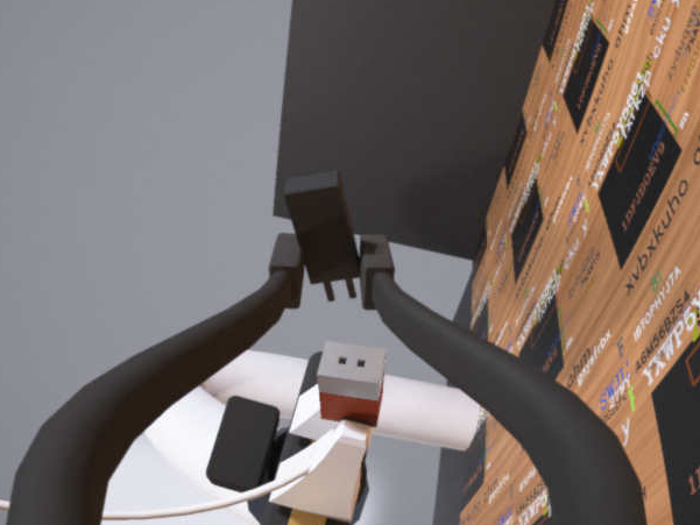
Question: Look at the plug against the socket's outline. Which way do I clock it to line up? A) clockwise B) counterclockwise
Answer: A
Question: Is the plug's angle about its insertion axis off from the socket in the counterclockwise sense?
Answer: Yes.
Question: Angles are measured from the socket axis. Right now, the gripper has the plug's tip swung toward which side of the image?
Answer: Right
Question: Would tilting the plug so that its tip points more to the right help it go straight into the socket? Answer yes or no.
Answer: no
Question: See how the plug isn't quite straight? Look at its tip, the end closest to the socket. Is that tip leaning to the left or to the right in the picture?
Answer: Right
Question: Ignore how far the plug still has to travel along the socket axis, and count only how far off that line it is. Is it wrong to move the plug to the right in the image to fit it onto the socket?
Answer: No
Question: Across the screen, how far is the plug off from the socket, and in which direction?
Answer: 2.1 mm to the left
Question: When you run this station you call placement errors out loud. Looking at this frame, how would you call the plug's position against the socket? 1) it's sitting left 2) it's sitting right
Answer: 1
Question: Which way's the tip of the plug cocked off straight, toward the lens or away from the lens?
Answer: Toward
